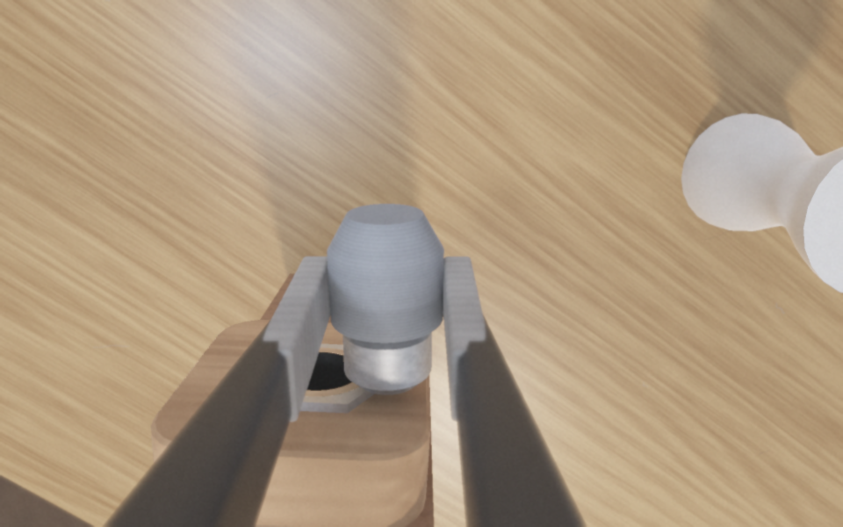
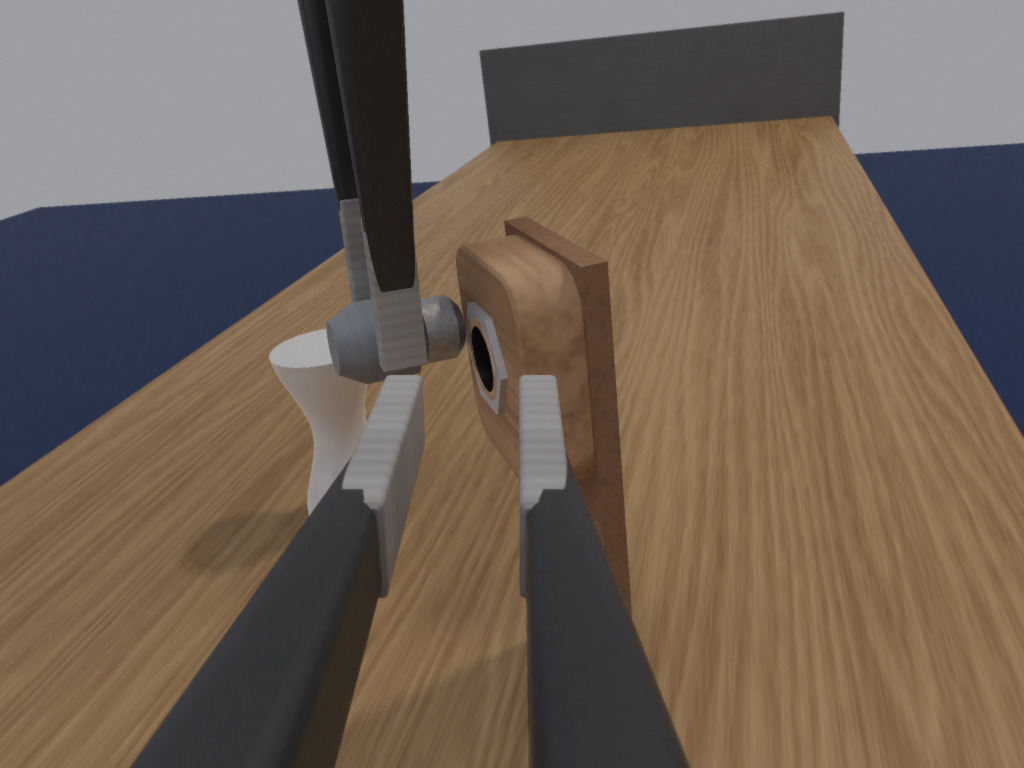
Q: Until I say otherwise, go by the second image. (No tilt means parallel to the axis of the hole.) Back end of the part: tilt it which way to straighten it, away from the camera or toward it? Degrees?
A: Away from the camera, 4.3°
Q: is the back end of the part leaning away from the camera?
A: no
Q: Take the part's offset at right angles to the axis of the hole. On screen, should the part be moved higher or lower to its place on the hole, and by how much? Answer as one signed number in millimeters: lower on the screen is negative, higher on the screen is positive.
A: -10.5 mm
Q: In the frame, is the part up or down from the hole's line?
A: It's up from the line in the frame.
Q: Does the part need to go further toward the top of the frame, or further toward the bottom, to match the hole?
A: Further toward the bottom
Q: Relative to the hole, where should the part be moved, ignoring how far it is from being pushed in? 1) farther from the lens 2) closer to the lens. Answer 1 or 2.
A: 2
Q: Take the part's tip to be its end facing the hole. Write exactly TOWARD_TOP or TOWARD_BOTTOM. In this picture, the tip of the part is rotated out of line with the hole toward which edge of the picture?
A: TOWARD_BOTTOM
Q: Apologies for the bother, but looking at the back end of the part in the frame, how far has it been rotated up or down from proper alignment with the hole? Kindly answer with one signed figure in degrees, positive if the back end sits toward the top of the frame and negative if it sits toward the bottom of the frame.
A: +1.8°
